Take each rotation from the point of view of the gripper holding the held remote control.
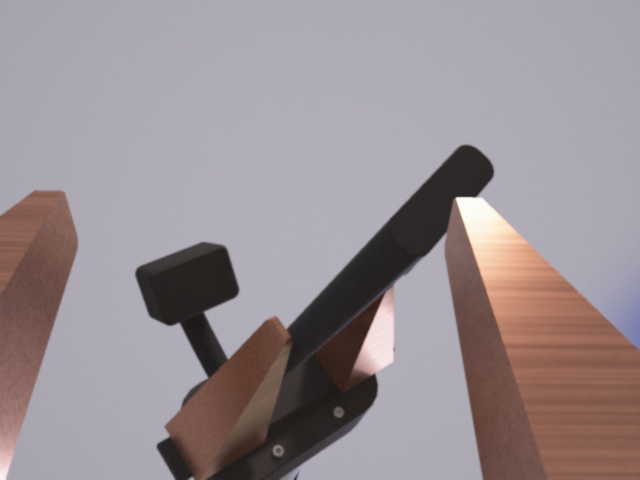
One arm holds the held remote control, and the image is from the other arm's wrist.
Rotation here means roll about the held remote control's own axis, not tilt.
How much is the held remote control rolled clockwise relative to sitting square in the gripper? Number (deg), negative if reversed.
16.7
